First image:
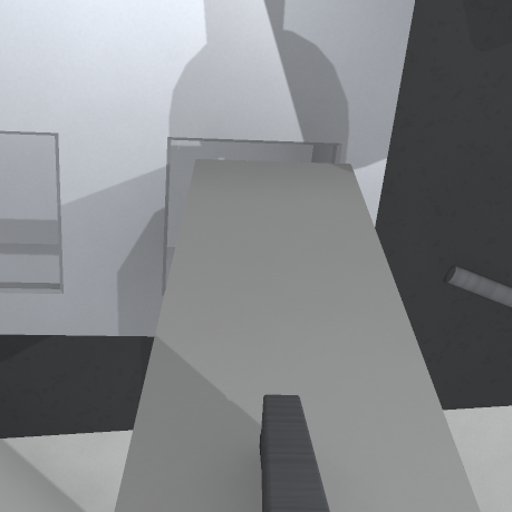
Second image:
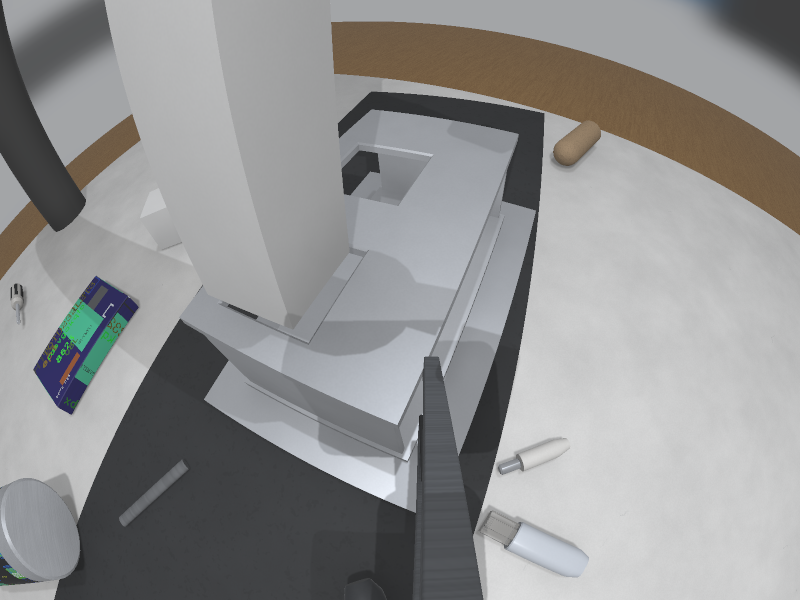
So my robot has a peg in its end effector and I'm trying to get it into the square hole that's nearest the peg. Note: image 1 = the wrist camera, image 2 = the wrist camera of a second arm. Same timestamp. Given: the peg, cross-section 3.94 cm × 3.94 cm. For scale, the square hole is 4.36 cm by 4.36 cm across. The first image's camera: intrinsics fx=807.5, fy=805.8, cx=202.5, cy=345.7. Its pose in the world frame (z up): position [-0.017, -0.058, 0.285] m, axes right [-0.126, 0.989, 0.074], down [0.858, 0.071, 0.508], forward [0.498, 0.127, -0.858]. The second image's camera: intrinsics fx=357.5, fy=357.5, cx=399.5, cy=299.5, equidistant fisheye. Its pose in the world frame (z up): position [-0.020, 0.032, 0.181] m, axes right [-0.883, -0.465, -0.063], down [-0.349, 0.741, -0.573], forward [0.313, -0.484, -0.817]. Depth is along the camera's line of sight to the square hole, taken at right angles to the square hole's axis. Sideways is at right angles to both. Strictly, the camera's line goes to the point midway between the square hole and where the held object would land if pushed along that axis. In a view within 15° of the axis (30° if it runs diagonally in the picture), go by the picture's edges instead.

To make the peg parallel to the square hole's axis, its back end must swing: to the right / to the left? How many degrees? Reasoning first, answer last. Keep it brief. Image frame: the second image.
Leading end at (278, 272)
50 mm back along its center line: (244, 146)
If it were straight, that would be at (225, 158)
The difference has a component of 21.8 px to the right
At about 3.58 px/mm, that's 21.8 / 3.58 = 6.1 mm
Its back end leans asin(6.1 / 50) = 7° that way, so its leading end points to the left
Final answer: Left, 7°
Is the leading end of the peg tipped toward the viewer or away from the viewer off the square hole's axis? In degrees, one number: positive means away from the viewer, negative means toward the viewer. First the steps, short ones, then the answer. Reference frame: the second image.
If it were straight, the peg would be seen about 45° from end-on
It's seen about 49° from end-on
Its back end leans 49 - 45 = 4° away from the viewer, so its leading end points toward the viewer
Final answer: -4
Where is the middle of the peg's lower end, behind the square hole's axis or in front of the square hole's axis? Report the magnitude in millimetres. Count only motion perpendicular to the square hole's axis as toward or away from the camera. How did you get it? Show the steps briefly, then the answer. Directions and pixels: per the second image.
The second image: leading end at (278, 272), square hole at (291, 275)
The first image: leading end at (268, 234), square hole at (248, 222)
Let g be the gap along the axis, d the offset away from the second image's camera, and s the offset to the right in the second image
s ≈ -3.9 mm
In the second image it looks 3.2 mm out along the axis: 0.69 g + 0.72 d + 0.01 s = 3.2
In the first image it looks 4.2 mm across the axis (right is positive): -0.84 d - 0.55 s = 4.2
Solving: g = 7.2 mm, d = -2.4 mm
Final answer: In front, 2.4 mm
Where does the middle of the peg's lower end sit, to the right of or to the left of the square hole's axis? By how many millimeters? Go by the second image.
Left, 3.9 mm
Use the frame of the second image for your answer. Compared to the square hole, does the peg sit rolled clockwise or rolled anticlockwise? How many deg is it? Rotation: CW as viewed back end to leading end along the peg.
Anticlockwise, 2°
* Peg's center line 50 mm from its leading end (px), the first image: (272, 318)
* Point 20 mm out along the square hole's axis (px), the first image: (257, 252)
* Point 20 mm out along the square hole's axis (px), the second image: (274, 239)
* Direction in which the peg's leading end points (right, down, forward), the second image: [-0.01, 0.66, 0.75]
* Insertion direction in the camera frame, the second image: [0.06, 0.57, 0.82]
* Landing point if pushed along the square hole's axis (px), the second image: (284, 284)
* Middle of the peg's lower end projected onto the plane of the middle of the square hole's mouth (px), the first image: (264, 223)
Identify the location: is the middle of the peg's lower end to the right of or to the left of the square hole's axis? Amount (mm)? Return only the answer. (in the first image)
Right, 4.2 mm
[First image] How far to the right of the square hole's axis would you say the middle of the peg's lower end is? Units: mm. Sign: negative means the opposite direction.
4.2
